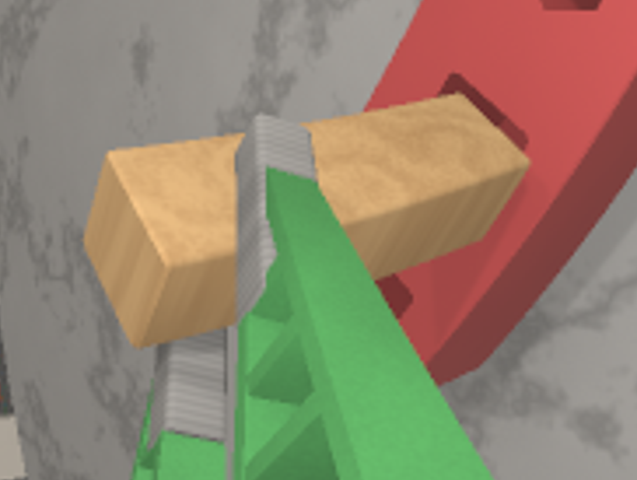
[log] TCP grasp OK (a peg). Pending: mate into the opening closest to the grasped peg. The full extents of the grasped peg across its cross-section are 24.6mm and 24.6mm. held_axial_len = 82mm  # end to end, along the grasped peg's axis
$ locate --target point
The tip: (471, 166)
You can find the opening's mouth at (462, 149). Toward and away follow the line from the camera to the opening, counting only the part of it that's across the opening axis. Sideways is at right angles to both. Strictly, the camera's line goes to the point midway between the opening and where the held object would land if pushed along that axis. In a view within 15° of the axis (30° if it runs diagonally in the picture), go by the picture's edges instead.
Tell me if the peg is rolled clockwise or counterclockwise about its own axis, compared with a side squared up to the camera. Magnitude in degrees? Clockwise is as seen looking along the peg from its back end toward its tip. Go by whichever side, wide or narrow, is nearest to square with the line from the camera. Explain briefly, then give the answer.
Across its tip, its midline runs from (439, 133) to (505, 201)
Square to the camera, that would run from (457, 117) to (485, 216)
So it's rolled about 35° counterclockwise
Final answer: 35° counterclockwise

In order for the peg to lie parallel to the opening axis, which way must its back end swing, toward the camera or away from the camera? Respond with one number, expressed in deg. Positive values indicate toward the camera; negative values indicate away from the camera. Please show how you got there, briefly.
Tip at (471, 166)
50 mm back along its center line: (286, 218)
If it were straight, that would be at (298, 193)
The difference has a component of 17.1 px away from the camera
At about 3.67 px/mm, that's 17.1 / 3.67 = 4.7 mm
Its back end leans asin(4.7 / 50) = 5° that way, so its tip points toward the camera
Final answer: 5

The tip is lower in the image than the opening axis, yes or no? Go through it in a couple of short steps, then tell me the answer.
Tip at (471, 166), opening at (462, 149)
Gap along the axis ≈ 2.6 mm
Pushed straight in, it lands at (478, 165)
Its miss has a component of 18.5 px down in the image
Scale that way ≈ 4.39 px/mm
Offset = 18.5 / 4.39 = 4.2 mm
Final answer: yes

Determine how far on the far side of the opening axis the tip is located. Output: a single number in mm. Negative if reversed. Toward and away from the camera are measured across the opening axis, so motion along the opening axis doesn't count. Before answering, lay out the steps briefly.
Tip at (471, 166), opening at (462, 149)
Gap along the axis ≈ 2.6 mm
Pushed straight in, it lands at (478, 165)
Its miss has a component of 13.9 px toward the camera
Scale that way ≈ 3.58 px/mm
Offset = 13.9 / 3.58 = 3.9 mm
Final answer: -3.9

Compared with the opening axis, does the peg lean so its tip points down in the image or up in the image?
up

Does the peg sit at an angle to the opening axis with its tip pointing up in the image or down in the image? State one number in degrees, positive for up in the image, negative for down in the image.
5

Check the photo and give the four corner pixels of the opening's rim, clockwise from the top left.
(452, 68), (532, 139), (470, 230), (400, 157)

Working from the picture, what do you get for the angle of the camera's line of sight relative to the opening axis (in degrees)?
37
